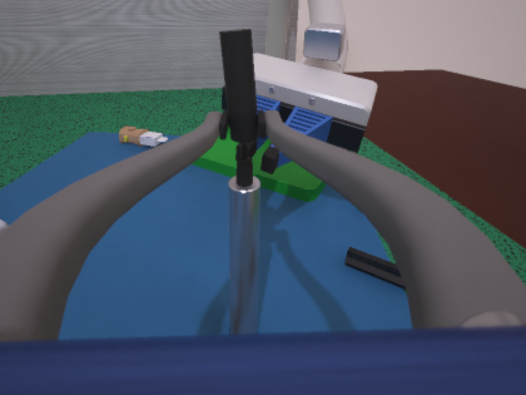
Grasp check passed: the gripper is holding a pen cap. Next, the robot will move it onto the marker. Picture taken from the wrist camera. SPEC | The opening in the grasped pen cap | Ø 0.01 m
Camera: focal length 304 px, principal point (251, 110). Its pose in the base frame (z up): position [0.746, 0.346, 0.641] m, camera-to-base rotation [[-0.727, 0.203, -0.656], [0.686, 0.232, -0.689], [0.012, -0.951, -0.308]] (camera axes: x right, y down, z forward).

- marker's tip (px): (244, 142)
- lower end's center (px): (245, 137)
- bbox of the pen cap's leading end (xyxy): [230, 131, 259, 143]
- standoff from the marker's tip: 6.5 mm
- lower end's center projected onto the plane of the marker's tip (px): (244, 150)
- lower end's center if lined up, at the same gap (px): (244, 130)

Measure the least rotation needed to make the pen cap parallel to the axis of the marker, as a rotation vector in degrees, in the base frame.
[-4, -3, 0]

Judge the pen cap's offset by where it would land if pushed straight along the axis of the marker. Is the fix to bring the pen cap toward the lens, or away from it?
Away from the lens, 8.8 mm.

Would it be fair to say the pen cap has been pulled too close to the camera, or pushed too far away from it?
pulled

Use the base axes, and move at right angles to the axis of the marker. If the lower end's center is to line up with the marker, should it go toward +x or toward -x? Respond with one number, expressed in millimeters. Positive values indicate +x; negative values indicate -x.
-5.9

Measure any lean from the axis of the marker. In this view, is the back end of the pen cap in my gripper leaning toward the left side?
Yes

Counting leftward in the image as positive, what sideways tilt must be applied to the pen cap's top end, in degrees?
-5°

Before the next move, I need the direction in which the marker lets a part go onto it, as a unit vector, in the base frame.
[0.00, 0.00, -1.00]

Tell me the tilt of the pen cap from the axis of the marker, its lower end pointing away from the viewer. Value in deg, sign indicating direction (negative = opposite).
0

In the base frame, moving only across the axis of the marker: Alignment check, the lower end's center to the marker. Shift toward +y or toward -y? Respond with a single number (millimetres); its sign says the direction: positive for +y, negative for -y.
-6.6

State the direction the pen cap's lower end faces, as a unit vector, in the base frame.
[-0.06, 0.07, -1.00]
